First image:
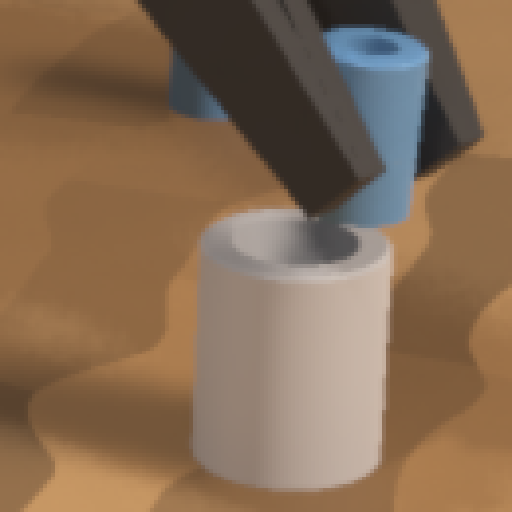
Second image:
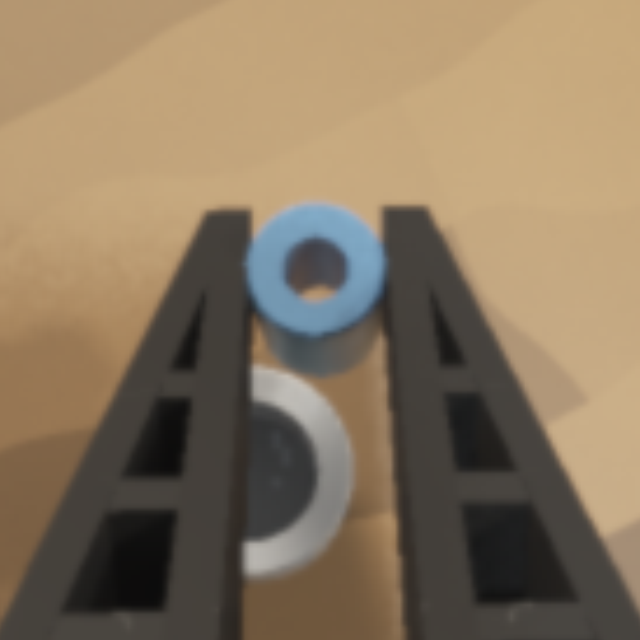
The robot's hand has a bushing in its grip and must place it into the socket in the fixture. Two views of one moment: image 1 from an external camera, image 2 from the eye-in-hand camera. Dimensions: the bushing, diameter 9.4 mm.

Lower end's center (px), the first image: (352, 206)
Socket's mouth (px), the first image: (296, 241)
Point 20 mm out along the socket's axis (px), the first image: (306, 19)
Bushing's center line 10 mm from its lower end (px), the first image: (366, 92)
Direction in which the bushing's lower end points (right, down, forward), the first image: [-0.09, 0.91, 0.40]
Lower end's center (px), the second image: (320, 316)
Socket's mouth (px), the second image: (248, 470)
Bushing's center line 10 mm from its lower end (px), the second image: (317, 283)
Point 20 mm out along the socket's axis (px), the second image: (237, 445)
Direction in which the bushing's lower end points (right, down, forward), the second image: [0.00, 0.25, 0.97]
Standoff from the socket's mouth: 7.8 mm
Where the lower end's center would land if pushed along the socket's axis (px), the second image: (320, 333)
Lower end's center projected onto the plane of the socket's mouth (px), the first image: (348, 294)
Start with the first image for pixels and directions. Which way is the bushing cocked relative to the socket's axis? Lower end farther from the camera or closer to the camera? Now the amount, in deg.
Farther, 0.4 degrees
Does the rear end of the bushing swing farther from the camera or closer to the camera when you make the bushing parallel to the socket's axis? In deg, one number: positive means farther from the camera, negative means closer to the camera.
0.4
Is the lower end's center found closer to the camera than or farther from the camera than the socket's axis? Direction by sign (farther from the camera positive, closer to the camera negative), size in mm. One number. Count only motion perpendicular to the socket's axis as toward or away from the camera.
-11.4
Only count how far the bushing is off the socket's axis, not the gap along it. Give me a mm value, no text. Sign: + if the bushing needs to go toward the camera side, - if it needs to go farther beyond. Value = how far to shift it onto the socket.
-11.4
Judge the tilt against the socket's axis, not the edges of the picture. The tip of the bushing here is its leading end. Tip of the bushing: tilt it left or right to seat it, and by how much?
Right by 3.5°
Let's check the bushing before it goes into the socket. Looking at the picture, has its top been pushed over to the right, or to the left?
Right
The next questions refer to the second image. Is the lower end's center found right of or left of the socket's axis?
Right
